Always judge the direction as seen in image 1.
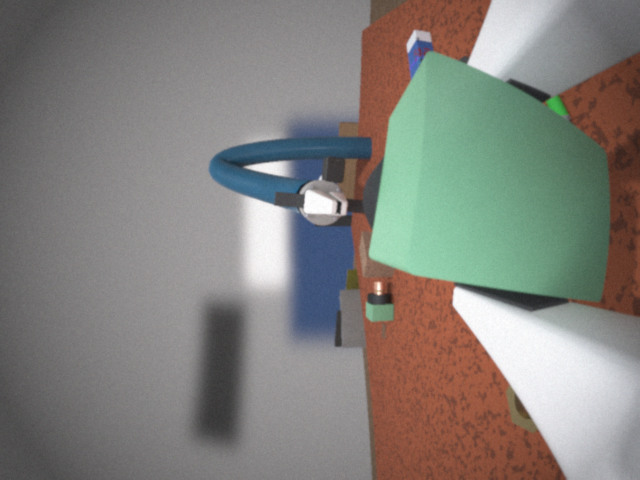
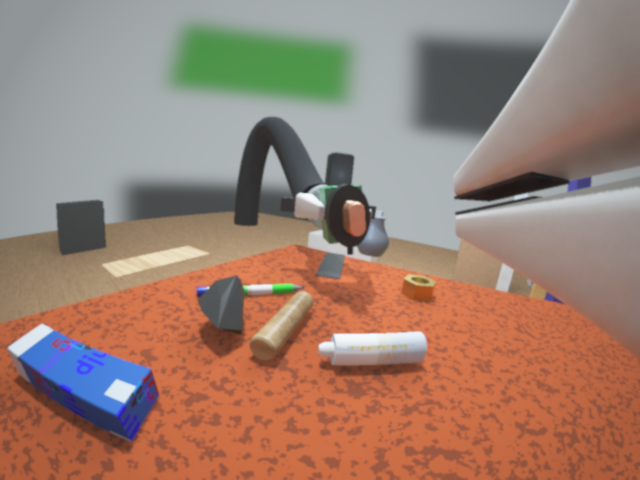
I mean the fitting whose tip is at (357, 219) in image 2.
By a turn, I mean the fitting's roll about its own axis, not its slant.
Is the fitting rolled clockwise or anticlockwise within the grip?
clockwise
